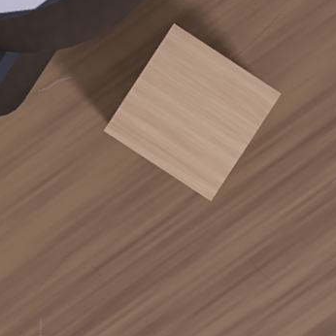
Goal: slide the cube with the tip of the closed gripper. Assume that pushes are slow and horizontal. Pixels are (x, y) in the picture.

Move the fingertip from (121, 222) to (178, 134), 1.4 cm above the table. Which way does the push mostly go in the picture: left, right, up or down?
up

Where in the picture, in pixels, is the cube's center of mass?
(192, 112)

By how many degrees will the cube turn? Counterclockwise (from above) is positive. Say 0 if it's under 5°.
0
